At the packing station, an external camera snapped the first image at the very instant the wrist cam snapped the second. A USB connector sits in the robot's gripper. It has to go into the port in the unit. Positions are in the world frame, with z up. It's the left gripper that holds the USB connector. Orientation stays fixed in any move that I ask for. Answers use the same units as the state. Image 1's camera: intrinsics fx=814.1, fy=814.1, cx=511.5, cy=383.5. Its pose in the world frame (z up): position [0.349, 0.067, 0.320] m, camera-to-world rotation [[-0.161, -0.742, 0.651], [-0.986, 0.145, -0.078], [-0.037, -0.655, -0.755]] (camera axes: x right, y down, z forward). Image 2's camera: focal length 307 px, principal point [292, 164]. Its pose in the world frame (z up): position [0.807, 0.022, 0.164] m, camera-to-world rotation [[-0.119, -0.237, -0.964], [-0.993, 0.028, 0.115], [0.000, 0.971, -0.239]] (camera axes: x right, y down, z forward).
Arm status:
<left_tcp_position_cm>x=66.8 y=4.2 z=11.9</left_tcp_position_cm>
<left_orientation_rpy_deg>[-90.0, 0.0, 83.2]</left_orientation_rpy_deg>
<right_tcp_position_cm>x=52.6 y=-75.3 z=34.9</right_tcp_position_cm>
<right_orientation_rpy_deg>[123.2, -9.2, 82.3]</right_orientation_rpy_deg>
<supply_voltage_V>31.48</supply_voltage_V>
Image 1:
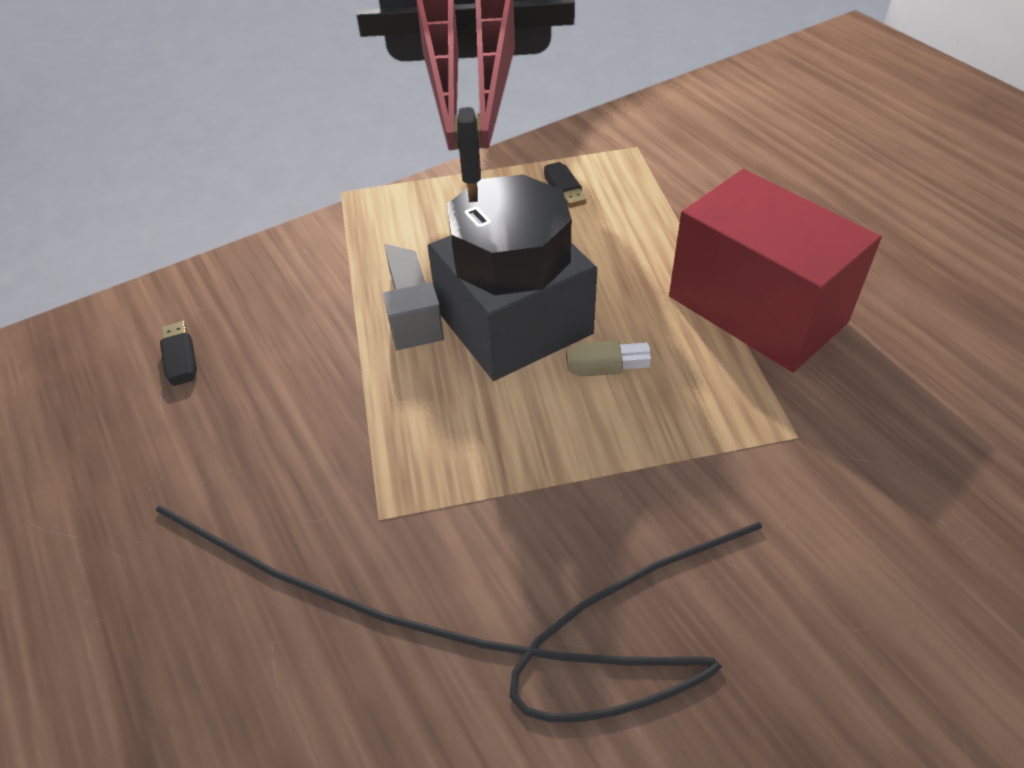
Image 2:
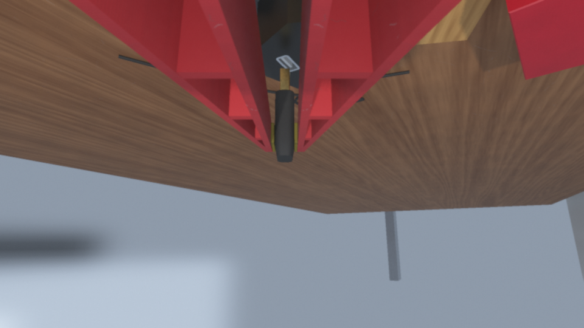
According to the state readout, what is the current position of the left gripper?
x=66.8 y=4.2 z=11.9
